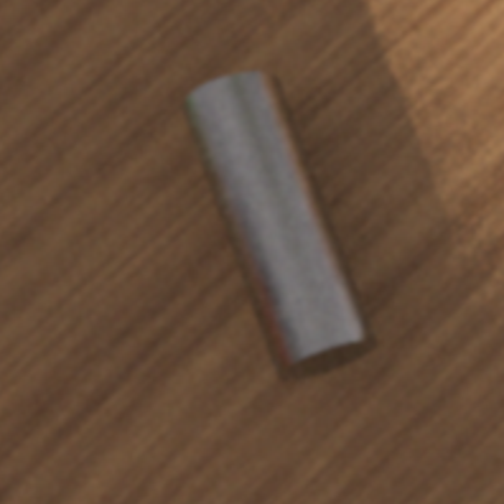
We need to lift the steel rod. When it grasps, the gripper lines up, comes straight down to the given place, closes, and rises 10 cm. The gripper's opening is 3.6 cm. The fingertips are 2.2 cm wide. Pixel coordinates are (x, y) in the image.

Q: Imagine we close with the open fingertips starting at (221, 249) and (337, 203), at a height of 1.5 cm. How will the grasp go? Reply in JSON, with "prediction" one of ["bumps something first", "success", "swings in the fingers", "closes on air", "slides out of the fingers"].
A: {"prediction": "success"}
